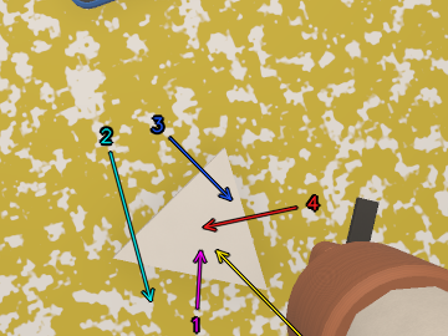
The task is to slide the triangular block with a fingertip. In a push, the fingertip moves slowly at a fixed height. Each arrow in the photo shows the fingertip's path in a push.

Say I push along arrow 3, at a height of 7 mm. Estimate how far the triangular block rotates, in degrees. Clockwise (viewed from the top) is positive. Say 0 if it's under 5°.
31
